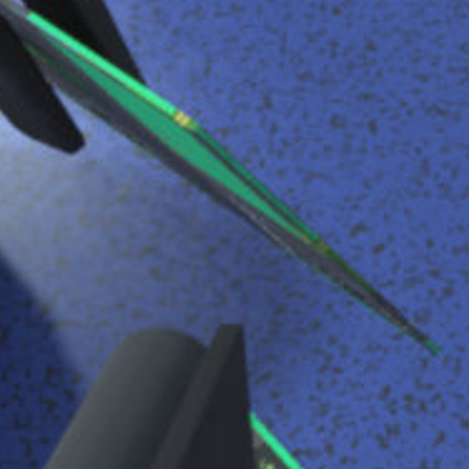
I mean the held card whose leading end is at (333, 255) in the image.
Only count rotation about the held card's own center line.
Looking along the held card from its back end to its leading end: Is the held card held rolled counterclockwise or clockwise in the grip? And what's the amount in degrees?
clockwise, 17°
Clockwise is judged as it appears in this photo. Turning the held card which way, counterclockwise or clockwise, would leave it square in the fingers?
clockwise
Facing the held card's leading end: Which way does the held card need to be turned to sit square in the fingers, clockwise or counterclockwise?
clockwise
